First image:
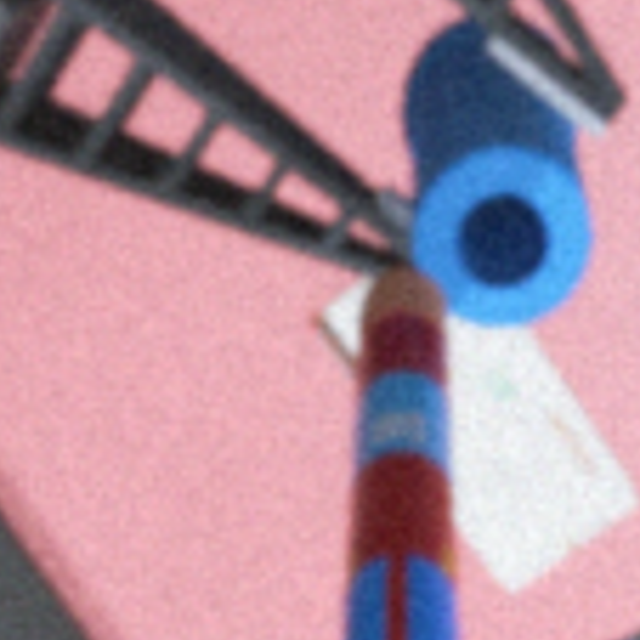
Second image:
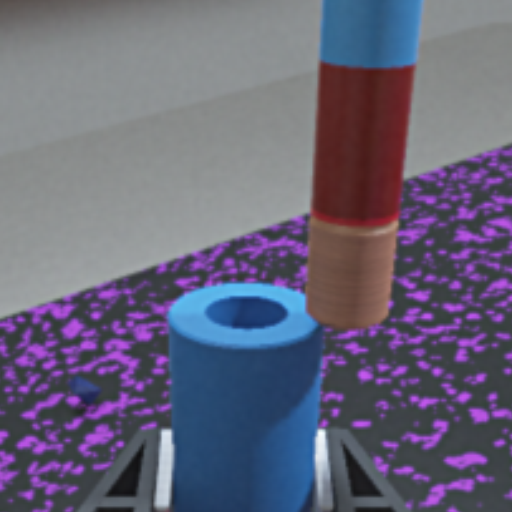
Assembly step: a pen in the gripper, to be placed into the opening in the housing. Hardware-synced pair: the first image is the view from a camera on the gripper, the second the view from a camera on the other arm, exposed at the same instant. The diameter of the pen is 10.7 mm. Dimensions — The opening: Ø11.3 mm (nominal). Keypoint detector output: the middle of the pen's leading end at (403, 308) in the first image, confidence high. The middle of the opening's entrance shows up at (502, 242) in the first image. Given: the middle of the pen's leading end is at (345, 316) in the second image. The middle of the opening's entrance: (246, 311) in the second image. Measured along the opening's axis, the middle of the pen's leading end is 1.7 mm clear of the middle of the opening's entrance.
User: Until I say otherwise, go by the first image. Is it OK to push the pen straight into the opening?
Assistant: No. Shift the pen 12.0 mm right and 6.5 mm closer to the camera. Then slide it straight in.
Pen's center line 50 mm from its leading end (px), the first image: (402, 503)
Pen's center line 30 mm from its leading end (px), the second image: (366, 66)
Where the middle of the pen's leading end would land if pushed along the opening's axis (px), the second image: (344, 328)
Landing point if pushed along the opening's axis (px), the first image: (403, 303)
